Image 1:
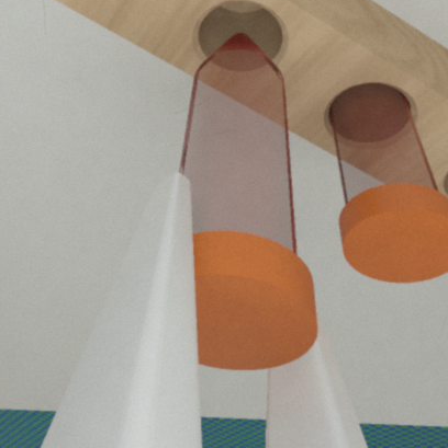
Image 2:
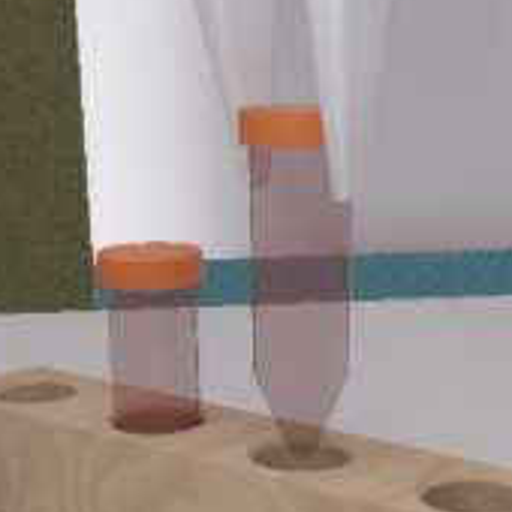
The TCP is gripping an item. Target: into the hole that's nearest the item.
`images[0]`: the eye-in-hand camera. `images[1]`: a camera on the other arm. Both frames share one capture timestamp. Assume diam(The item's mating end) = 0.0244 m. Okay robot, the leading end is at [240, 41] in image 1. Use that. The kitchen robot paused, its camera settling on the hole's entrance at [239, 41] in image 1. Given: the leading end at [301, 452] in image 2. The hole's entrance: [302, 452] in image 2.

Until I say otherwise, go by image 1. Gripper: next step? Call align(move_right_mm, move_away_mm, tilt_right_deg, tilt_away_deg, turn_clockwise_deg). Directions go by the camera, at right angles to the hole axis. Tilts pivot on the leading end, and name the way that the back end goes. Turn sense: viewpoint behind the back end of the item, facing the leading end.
align(-0.2, 0.2, 0, 0, 0)
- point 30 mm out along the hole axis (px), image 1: [236, 107]
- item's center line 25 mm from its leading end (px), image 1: [238, 94]
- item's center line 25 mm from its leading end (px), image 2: [301, 358]
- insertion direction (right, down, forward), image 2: [0.01, 0.93, 0.37]
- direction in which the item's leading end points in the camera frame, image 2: [0.01, 0.93, 0.37]
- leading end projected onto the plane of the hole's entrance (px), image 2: [301, 452]
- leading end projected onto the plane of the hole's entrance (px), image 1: [240, 40]
